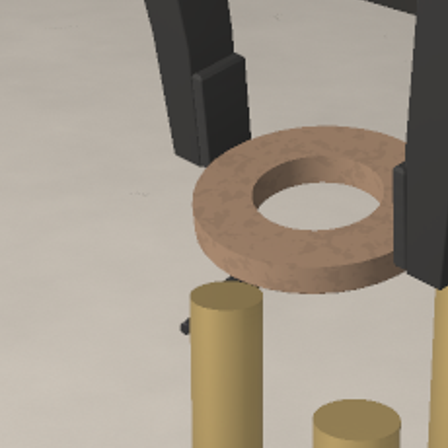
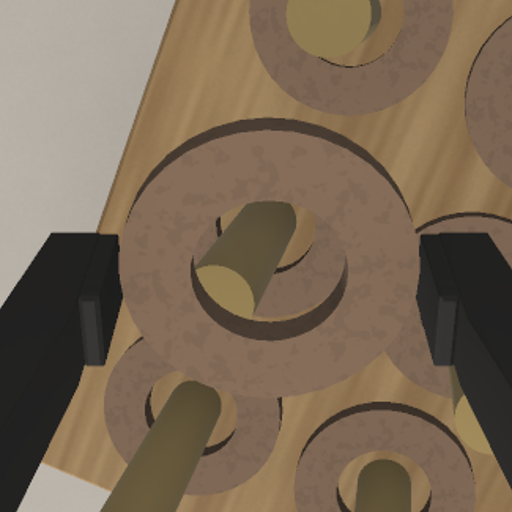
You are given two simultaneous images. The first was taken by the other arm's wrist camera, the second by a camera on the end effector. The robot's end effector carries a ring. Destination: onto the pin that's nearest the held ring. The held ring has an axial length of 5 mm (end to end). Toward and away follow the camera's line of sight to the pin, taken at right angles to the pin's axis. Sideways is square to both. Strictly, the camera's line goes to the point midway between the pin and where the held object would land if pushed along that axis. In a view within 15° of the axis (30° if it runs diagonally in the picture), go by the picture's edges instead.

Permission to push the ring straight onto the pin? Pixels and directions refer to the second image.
Not yet. Tilt the ring's rear end 13 deg left and 7 deg to the near side, pivoting on its leading end. Shift the ring 3 mm left and 14 mm to the far side. Then guide it straight on.
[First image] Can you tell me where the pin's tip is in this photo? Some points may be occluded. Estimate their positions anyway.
(226,295)
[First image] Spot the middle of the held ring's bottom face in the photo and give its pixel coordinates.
(319,218)
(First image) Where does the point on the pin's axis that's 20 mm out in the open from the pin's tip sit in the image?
(225,171)
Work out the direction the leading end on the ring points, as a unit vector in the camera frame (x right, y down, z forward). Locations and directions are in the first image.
[0.07, 0.81, 0.58]
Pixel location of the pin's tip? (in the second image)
(215,303)
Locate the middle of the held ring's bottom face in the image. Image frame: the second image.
(269,255)
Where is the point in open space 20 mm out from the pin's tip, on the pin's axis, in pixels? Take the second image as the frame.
(186,348)
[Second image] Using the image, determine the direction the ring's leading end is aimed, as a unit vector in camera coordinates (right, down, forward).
[0.00, -0.46, 0.89]
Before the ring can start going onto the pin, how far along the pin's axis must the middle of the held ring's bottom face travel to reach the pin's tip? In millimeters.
12 mm
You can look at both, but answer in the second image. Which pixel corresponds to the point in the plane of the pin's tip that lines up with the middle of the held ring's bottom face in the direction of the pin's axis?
(280,235)
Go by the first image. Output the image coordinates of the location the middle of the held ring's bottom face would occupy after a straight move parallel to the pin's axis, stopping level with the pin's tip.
(318,293)
